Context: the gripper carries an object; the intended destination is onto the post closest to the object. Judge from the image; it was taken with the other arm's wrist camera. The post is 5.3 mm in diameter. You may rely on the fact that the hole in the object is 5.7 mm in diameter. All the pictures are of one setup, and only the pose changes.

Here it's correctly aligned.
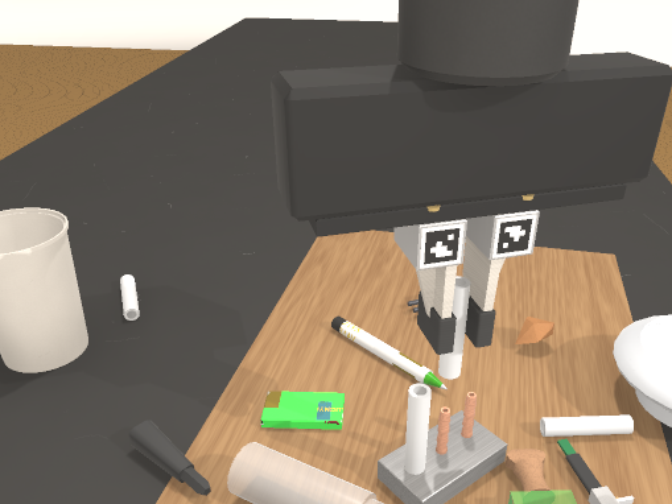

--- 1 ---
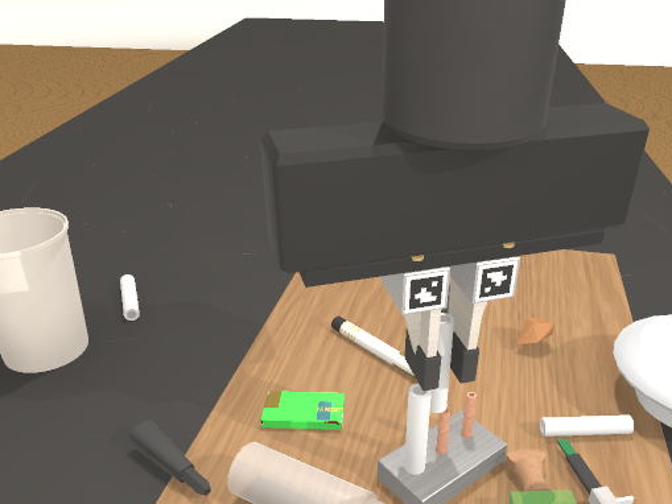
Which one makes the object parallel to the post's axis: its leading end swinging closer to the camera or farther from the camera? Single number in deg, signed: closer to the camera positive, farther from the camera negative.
-4
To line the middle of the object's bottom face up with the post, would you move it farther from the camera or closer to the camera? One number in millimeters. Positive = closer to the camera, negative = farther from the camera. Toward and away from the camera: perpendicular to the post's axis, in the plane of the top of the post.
-2
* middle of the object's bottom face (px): (435,407)
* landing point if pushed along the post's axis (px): (435,412)
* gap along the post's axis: 3 mm

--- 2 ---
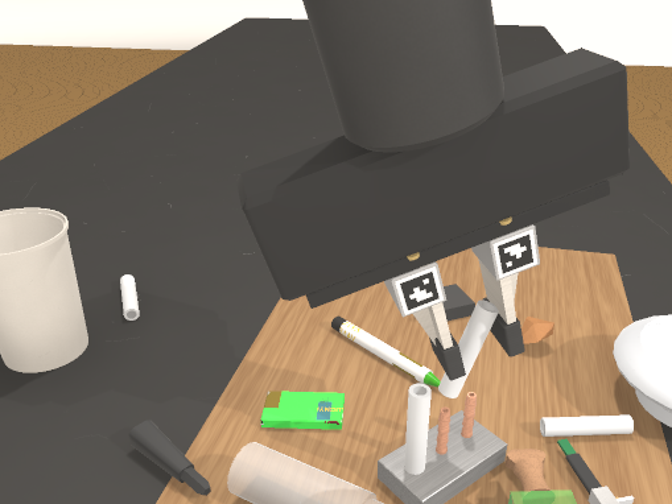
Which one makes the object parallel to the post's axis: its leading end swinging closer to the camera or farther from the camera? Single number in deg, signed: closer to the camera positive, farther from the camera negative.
-7
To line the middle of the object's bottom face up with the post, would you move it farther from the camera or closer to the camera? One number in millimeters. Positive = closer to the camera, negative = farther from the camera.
2
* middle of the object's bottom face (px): (448,391)
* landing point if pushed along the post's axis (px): (446,407)
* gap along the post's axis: 9 mm

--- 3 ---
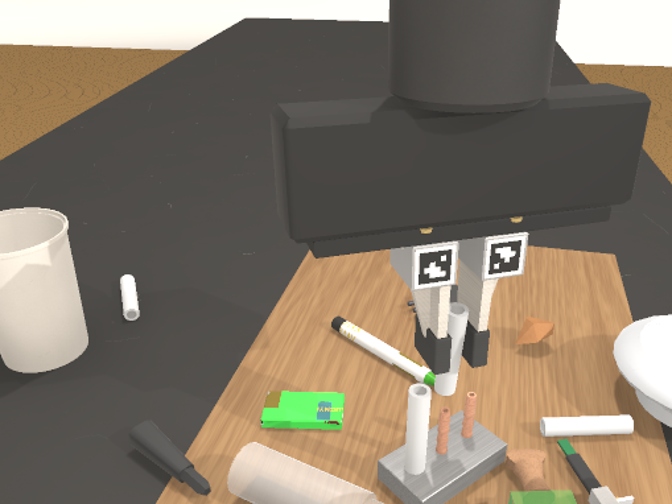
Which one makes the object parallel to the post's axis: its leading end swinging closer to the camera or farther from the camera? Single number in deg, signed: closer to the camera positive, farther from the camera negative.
6
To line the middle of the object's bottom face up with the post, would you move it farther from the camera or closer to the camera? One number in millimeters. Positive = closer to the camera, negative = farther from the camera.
3
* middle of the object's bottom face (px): (444,388)
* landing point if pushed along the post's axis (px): (442,405)
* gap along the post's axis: 10 mm

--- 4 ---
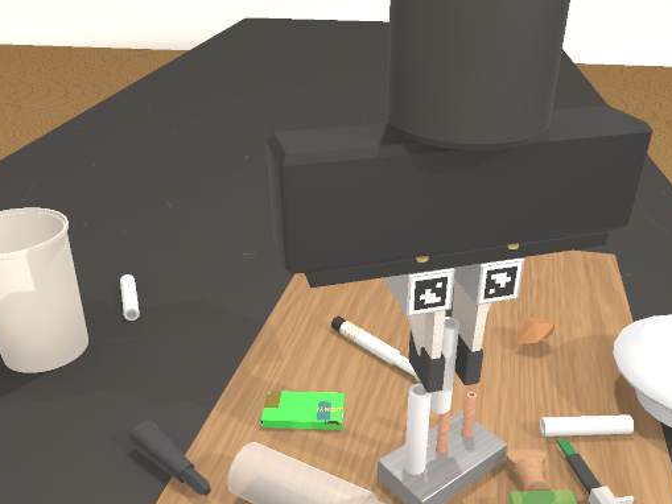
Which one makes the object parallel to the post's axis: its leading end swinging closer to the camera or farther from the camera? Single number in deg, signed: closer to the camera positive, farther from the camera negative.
0
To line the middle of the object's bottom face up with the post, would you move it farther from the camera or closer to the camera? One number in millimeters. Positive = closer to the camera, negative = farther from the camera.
-1
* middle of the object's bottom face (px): (439,406)
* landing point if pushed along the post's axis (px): (439,410)
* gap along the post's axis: 2 mm

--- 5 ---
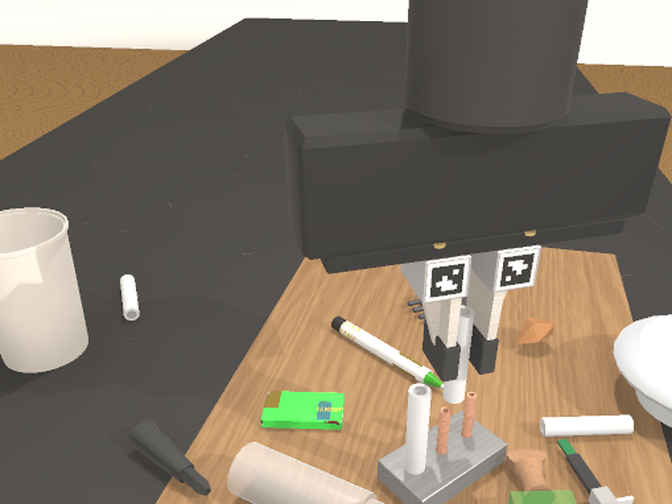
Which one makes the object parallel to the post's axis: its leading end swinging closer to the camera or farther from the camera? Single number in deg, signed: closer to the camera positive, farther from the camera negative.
0
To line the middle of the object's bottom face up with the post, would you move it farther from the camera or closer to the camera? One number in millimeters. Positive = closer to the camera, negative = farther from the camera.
1
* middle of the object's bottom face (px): (453,397)
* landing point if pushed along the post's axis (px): (452,409)
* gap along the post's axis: 7 mm
